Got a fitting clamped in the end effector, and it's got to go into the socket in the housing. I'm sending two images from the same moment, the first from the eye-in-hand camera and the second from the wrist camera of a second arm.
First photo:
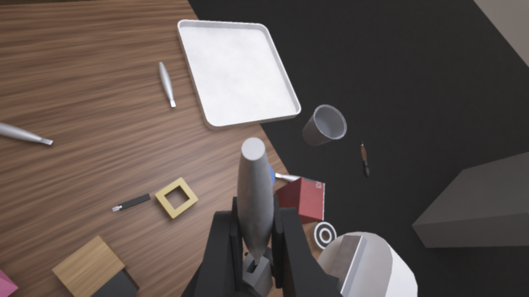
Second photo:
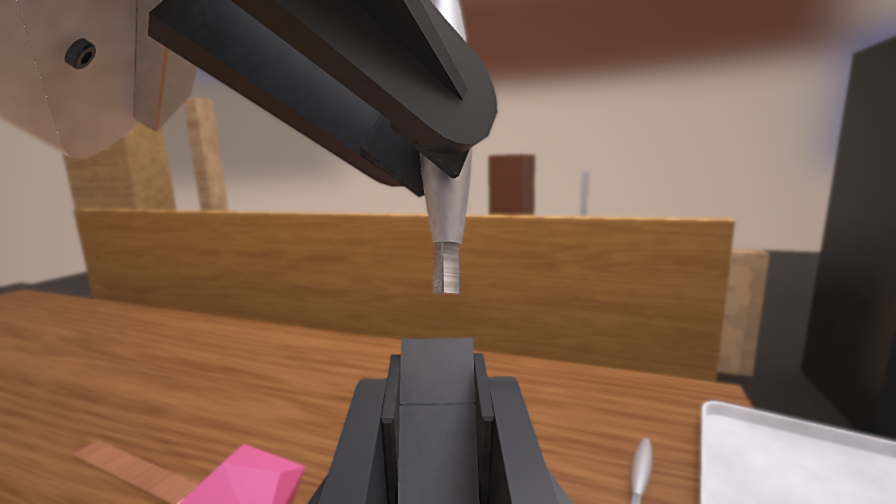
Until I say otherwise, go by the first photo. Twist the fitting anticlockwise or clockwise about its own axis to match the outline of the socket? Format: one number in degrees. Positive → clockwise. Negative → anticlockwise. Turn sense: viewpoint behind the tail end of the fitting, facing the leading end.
32

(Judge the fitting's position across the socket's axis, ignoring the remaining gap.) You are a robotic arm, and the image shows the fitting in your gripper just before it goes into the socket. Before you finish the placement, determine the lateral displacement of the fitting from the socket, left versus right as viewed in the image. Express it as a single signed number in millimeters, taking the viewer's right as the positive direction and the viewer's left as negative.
+3.2 mm

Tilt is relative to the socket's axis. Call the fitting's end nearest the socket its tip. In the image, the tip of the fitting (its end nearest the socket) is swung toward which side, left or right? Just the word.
left

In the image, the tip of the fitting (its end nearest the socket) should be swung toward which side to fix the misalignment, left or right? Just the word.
right

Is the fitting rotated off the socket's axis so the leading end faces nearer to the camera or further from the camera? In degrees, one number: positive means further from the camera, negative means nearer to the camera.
4

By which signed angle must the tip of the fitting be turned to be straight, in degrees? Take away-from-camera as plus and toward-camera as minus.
-4°
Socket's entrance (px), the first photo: (252, 266)
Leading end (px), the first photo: (257, 258)
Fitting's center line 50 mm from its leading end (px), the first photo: (255, 204)
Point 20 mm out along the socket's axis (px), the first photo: (246, 250)
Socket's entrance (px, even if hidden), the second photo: (437, 342)
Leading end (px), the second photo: (448, 293)
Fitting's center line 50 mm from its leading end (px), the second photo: (444, 70)
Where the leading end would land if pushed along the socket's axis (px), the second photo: (449, 340)
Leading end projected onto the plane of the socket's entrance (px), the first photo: (259, 265)
